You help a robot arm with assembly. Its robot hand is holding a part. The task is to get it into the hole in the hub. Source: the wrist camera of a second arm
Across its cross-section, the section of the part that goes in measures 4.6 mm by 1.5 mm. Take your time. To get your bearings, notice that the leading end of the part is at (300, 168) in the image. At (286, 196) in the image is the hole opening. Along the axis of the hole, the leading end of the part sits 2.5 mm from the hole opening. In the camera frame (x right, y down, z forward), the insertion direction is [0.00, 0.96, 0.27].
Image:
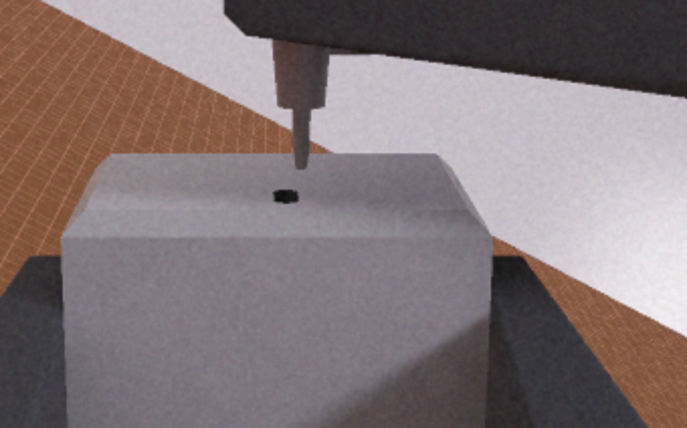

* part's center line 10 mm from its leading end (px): (301, 47)
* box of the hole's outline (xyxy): [273, 189, 299, 203]
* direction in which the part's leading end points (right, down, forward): [0.00, 0.98, 0.18]
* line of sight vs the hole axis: 77°
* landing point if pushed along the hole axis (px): (300, 197)
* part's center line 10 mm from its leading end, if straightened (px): (301, 48)
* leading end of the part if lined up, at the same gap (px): (286, 167)

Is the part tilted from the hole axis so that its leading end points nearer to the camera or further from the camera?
nearer

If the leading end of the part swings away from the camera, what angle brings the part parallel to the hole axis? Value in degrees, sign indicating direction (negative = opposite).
5

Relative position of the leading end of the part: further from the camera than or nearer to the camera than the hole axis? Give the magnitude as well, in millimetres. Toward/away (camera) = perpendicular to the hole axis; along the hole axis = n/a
nearer, 0.4 mm
